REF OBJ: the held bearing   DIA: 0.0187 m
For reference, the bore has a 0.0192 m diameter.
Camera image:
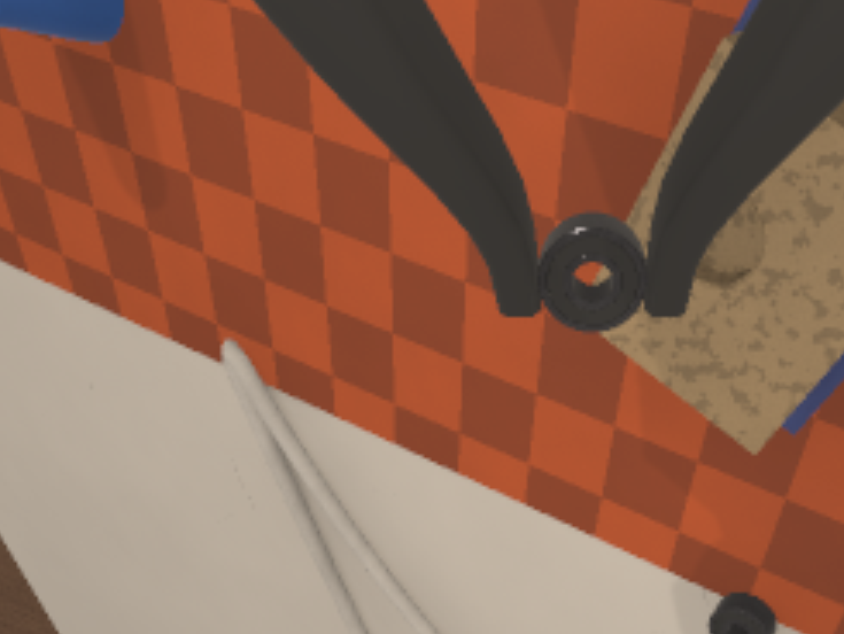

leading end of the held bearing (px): (592, 265)
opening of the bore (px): (714, 237)
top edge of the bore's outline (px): (718, 186)
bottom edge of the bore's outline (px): (710, 285)
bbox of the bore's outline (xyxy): [669, 185, 761, 285]
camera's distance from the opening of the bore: 17.7 cm
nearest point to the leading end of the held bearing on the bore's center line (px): (656, 283)
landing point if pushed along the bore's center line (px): (655, 222)
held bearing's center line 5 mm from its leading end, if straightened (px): (578, 274)
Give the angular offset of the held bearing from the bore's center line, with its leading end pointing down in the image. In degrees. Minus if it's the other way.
-1
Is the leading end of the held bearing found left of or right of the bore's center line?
left
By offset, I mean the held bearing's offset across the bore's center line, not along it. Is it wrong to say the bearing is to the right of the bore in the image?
Yes
